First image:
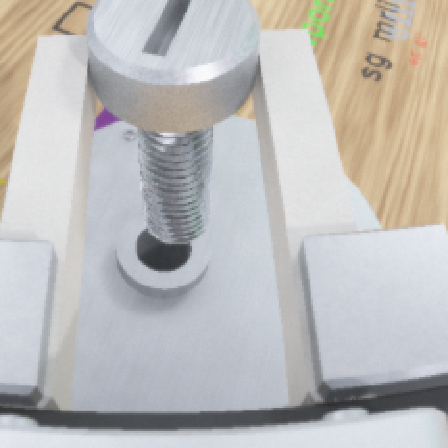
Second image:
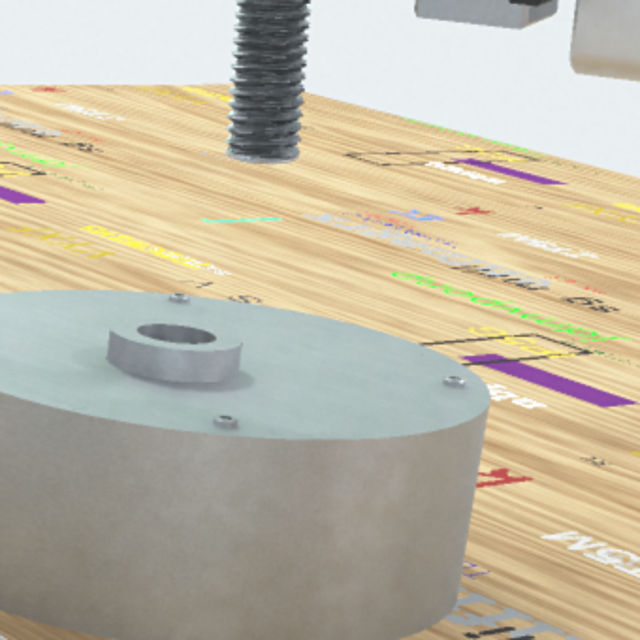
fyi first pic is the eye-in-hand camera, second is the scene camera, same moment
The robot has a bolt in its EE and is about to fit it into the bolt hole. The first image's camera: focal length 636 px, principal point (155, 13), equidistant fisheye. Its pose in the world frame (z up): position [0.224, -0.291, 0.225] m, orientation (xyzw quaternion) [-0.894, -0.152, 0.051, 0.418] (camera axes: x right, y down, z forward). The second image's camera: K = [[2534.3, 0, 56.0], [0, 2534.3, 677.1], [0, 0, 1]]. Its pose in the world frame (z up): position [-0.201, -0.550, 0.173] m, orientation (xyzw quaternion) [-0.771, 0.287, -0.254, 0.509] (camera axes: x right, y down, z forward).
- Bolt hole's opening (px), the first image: (163, 247)
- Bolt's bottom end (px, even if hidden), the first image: (177, 218)
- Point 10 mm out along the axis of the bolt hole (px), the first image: (165, 231)
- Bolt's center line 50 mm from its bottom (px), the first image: (173, 70)
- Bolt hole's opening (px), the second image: (176, 333)
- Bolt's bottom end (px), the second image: (262, 156)
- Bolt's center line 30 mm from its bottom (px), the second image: (272, 8)
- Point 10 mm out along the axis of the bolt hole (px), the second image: (181, 287)
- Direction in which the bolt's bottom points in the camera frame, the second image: [-0.04, 0.91, 0.40]
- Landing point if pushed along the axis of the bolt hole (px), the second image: (237, 345)
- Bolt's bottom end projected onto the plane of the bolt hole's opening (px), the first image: (168, 287)

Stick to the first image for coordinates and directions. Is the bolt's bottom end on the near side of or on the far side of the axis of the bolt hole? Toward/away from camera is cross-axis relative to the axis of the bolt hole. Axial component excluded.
Near side

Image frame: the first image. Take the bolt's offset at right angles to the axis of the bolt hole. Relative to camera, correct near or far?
Far

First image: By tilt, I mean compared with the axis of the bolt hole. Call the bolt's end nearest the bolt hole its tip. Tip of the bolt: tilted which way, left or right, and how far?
4.3° to the right

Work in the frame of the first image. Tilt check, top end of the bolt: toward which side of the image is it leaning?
Left

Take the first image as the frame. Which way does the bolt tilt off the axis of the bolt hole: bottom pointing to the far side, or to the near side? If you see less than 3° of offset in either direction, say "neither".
neither

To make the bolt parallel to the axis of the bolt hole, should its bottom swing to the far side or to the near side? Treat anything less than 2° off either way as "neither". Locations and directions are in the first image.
neither

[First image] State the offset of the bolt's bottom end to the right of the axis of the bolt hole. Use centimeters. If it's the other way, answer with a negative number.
+0.28

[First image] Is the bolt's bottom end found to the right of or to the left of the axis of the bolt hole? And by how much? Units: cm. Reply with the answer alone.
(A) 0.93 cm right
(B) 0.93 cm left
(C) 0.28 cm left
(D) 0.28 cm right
D

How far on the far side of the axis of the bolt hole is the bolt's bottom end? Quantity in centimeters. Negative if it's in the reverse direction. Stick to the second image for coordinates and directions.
-0.40

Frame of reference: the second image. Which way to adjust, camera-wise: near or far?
Far.
